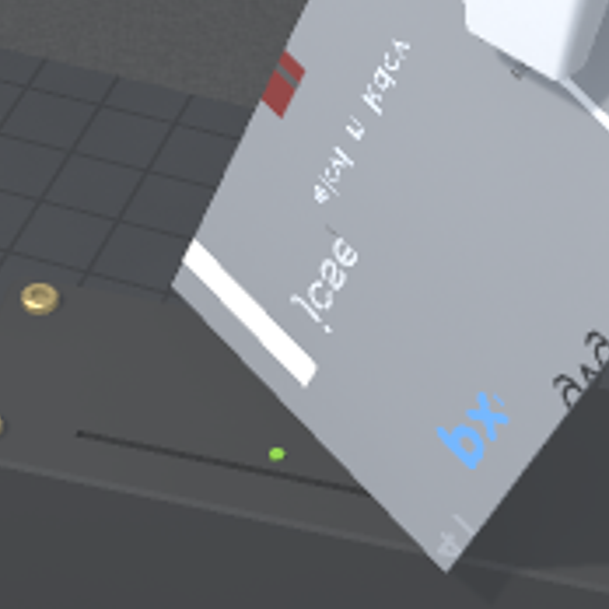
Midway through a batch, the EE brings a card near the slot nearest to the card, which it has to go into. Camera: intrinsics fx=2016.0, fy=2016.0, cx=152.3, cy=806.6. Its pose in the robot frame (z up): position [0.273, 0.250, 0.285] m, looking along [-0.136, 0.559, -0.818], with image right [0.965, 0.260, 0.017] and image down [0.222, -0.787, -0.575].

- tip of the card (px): [307, 426]
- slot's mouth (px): [271, 473]
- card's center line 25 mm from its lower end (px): [388, 291]
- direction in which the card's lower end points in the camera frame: [-0.33, 0.50, 0.80]
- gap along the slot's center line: 7 mm
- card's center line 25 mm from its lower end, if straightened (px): [324, 275]
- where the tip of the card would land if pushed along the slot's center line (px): [303, 464]
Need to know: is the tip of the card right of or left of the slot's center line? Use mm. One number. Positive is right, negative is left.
4
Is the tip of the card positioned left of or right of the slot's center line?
right
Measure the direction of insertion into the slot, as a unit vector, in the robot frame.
[0.00, 0.00, -1.00]
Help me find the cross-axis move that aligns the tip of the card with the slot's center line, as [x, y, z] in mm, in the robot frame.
[-3.8, -2.8, 0.0]
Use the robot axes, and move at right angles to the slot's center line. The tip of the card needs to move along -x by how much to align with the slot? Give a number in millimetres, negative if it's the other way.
4
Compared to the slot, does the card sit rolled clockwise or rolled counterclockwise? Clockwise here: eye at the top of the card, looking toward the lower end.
clockwise
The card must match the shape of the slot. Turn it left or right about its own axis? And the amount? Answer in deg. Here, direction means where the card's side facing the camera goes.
31 degrees right
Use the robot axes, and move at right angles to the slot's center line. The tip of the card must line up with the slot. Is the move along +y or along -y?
-y
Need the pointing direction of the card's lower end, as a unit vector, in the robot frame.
[-0.32, -0.04, -0.95]
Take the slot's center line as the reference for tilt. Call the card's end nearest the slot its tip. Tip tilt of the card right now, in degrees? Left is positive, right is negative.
+19°
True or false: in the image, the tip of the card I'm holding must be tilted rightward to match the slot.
True
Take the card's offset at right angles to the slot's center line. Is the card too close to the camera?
No.
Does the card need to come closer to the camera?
Yes.
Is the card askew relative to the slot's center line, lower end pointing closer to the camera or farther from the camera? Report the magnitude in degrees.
1 degree farther
